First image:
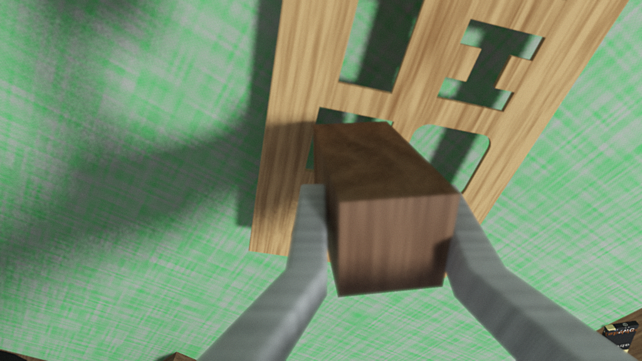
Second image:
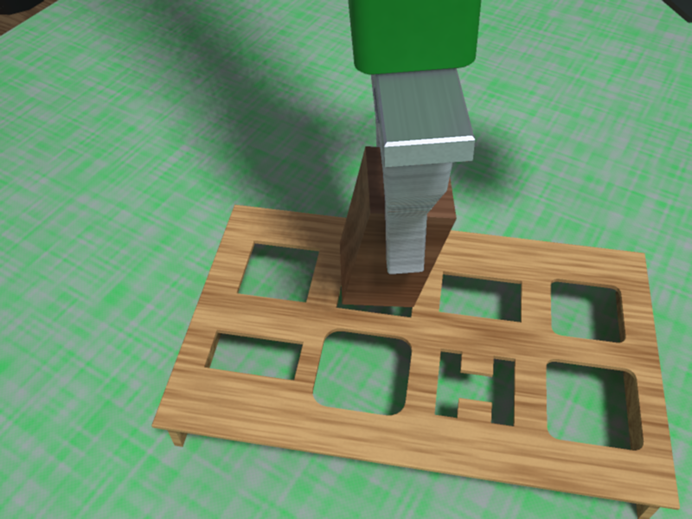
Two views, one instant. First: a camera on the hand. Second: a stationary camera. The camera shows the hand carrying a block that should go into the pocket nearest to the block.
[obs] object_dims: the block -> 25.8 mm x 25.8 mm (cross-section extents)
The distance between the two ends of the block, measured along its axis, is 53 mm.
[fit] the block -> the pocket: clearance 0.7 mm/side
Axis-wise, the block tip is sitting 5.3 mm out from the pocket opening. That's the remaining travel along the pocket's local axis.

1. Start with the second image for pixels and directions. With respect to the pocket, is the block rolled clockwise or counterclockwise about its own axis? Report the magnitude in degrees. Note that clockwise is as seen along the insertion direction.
12° counterclockwise
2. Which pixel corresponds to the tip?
[375, 274]
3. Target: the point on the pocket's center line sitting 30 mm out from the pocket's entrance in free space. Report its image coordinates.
[381, 228]
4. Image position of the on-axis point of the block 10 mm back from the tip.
[381, 259]
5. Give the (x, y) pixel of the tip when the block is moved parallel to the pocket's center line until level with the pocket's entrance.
[375, 283]
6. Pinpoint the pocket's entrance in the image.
[378, 282]
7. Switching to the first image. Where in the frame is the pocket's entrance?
[347, 147]
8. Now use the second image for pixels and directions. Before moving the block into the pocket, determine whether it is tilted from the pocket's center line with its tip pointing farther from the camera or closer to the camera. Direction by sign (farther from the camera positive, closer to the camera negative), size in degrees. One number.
5
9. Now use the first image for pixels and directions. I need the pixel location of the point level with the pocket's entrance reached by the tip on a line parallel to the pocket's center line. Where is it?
[348, 149]
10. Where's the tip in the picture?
[349, 157]
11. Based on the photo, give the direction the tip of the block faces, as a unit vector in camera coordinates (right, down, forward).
[-0.12, -0.44, 0.89]
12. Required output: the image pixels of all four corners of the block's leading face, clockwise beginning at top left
[312, 124], [386, 121], [381, 186], [314, 191]
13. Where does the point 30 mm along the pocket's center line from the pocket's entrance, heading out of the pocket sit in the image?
[354, 197]
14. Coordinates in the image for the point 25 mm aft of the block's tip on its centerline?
[365, 189]
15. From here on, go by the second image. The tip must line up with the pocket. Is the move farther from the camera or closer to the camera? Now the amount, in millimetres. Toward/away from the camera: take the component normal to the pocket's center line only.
0.4 mm farther
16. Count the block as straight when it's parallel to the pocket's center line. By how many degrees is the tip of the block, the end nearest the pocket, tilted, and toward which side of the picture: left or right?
10° to the left
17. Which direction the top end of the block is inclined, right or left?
It is inclined to the right.
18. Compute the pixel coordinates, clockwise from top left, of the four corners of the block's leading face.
[339, 243], [407, 247], [413, 307], [342, 304]
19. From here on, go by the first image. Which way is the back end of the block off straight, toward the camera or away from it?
Toward the camera, by 8°.
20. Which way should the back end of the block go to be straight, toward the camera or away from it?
Away from the camera, by 8°.
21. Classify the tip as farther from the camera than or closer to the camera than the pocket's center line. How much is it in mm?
1.2 mm farther
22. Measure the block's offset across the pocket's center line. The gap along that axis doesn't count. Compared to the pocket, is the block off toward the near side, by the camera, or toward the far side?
Toward the far side, 1.2 mm.
